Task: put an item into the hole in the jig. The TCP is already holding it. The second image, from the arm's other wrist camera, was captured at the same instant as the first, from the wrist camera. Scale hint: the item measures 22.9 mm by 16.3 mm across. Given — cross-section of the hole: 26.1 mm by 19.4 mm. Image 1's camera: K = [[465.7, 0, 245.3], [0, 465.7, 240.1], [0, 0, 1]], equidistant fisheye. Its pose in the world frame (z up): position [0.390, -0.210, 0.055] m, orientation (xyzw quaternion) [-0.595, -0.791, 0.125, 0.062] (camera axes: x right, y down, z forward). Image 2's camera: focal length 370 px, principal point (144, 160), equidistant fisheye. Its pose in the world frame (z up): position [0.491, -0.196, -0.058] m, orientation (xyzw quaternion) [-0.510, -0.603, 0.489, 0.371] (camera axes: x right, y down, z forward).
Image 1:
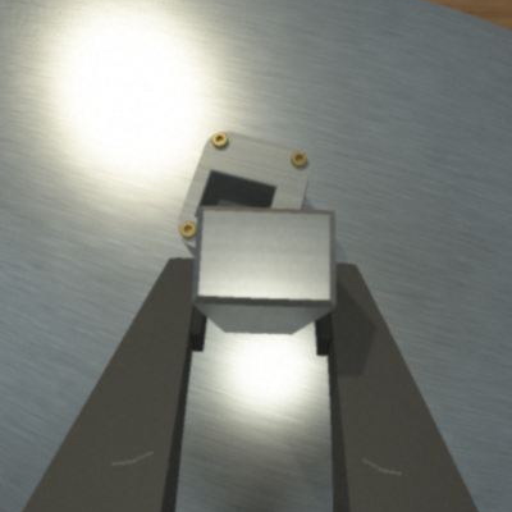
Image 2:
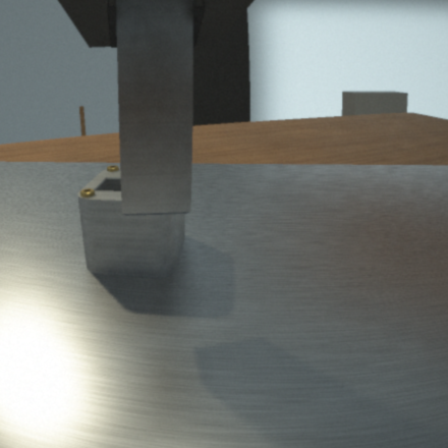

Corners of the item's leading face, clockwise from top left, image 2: (126, 200), (181, 198), (186, 213), (125, 215)
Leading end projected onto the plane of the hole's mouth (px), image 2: (155, 218)
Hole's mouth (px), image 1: (236, 201)

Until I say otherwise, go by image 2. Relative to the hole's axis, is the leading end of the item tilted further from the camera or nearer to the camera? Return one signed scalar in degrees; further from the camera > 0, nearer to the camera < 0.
1
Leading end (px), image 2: (155, 206)

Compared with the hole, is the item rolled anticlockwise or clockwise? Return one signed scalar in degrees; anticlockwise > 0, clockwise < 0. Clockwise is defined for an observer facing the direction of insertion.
14

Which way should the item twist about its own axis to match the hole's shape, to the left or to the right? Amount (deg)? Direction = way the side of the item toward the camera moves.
14° left

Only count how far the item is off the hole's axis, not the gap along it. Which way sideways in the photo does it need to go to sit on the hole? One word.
left

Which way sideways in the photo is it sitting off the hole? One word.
right
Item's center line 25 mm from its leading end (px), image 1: (260, 302)

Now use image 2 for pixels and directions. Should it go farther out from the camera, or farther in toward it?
Farther out from the camera, 41.7 mm.
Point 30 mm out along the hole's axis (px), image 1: (229, 168)
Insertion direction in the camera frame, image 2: [0.05, 0.97, 0.25]
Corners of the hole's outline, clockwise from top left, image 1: (211, 170), (276, 186), (262, 233), (195, 215)

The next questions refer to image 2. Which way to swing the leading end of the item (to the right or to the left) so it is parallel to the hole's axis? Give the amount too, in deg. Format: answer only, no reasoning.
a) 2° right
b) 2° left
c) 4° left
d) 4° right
a

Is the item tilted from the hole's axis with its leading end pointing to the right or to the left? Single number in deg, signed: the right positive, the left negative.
-2
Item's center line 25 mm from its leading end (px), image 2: (154, 137)
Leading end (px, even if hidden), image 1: (259, 310)
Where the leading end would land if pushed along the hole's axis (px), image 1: (259, 312)
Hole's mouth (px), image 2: (127, 184)
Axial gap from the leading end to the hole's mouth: 4.3 mm
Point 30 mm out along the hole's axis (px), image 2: (123, 119)

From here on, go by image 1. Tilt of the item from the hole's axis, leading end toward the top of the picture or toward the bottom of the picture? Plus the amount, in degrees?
1° up

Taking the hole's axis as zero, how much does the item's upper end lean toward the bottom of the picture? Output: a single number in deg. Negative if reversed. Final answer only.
1

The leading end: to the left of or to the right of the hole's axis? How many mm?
8.5 mm right

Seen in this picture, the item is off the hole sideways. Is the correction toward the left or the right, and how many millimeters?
Toward the left, 8.5 mm
